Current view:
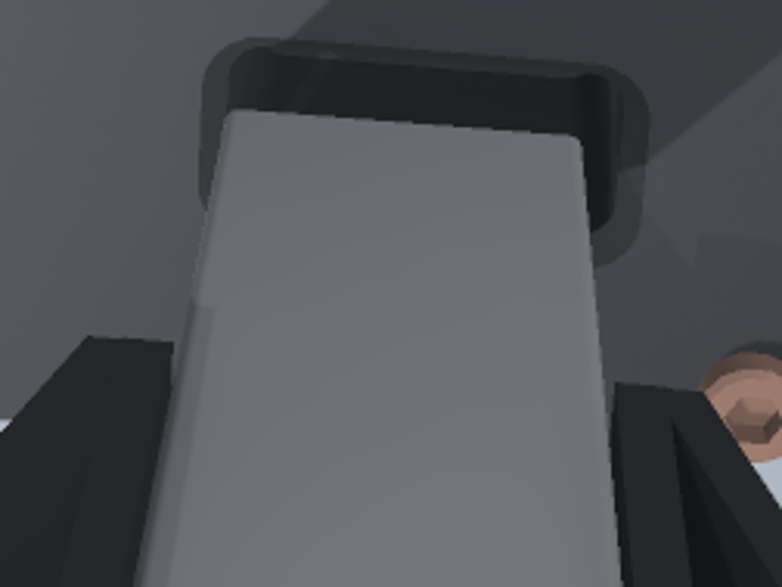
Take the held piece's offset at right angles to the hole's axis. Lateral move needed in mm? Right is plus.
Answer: 1.0 mm

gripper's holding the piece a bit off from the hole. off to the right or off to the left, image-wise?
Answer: to the left

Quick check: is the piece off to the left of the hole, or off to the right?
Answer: It's off to the left.
